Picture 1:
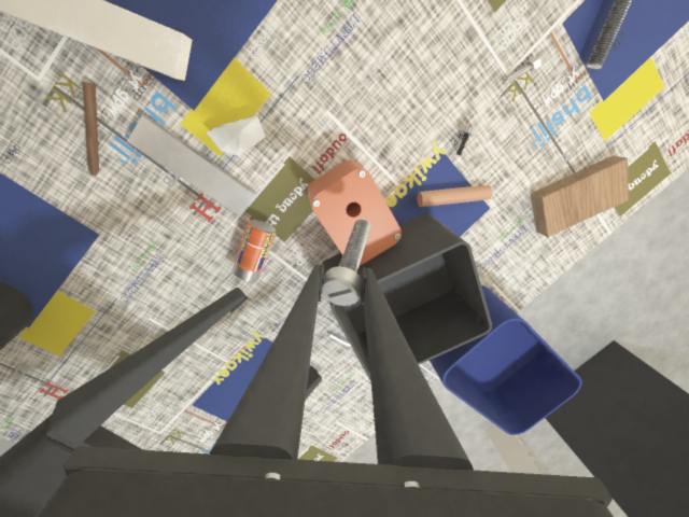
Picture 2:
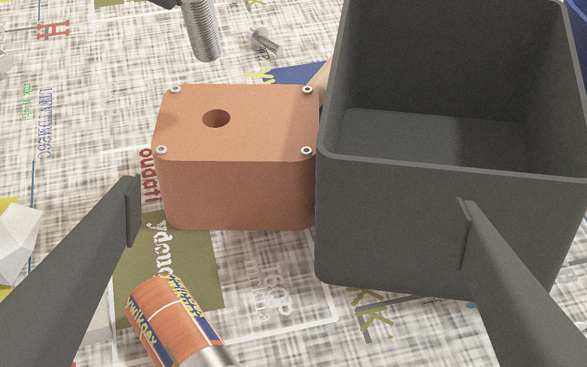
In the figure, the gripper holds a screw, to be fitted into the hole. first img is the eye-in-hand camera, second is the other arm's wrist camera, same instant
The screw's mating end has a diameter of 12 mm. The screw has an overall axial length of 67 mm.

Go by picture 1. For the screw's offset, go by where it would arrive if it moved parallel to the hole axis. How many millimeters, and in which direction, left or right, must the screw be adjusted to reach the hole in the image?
0.9 mm, right
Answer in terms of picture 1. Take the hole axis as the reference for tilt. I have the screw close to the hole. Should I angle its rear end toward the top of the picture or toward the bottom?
Top
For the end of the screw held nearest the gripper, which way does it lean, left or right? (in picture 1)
left
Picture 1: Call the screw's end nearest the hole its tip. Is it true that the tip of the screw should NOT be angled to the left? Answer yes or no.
no
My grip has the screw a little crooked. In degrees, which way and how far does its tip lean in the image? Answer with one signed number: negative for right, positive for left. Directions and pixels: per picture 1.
-23°
